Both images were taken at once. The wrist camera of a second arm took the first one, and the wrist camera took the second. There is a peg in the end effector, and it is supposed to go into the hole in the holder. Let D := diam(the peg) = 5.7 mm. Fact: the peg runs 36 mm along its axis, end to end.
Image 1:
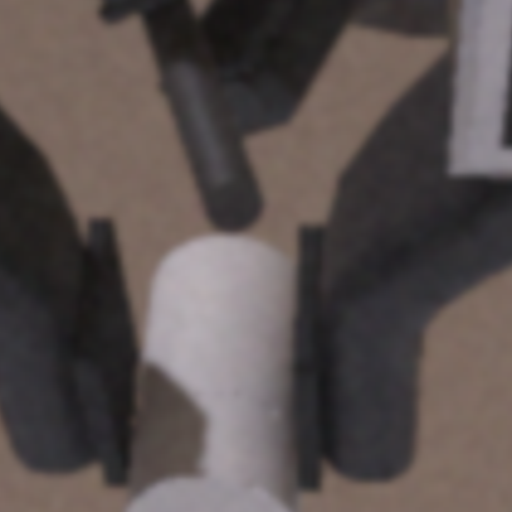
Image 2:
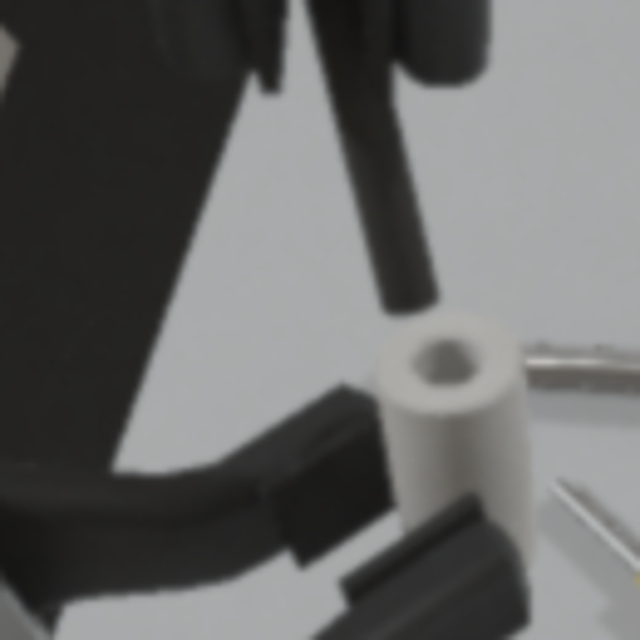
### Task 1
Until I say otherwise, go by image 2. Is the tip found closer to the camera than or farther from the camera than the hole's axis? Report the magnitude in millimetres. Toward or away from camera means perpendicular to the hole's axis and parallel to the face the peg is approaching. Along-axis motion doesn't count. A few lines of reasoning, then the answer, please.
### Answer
Image 2: tip at (411, 303), hole at (448, 359)
Image 1: tip at (234, 207), hole at (233, 298)
Let g be the gap along the axis, d the offset away from image 2's camera, and s the offset to the right in image 2
s ≈ -2.8 mm
In image 2 it looks 5.5 mm out along the axis: 0.74 g + 0.67 d + 0.01 s = 5.5
In image 1 it looks 7.9 mm out along the axis: 0.67 g - 0.43 d - 0.6 s = 7.9
Solving: g = 8.5 mm, d = -1.2 mm
Final answer: 1.2 mm closer
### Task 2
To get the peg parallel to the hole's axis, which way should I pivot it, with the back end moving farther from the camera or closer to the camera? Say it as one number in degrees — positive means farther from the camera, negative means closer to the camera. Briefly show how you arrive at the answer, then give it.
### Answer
If it were straight, the peg would be seen about 50° from end-on
It's seen about 66° from end-on
Its back end leans 66 - 50 = 16° farther from the camera, so its tip points closer to the camera
Final answer: -16
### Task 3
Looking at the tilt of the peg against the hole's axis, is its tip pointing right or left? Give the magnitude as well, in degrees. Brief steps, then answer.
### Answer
Tip at (411, 303)
20 mm back along its center line: (360, 93)
If it were straight, that would be at (384, 116)
The difference has a component of 21.6 px left
At about 11.98 px/mm, that's 21.6 / 11.98 = 1.8 mm
Its back end leans asin(1.8 / 20) = 5° that way, so its tip points right
Final answer: 5 deg right
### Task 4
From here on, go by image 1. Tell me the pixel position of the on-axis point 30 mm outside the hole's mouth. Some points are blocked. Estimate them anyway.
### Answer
(252, 88)
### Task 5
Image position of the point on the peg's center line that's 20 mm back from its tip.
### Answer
(191, 81)
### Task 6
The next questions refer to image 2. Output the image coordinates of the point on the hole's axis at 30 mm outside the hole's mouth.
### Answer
(414, 89)
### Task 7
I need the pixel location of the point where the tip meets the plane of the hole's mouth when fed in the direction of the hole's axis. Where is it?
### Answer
(421, 371)
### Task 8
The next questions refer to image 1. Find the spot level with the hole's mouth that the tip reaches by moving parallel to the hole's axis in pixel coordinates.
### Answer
(228, 272)
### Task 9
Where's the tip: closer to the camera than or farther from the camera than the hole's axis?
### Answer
closer
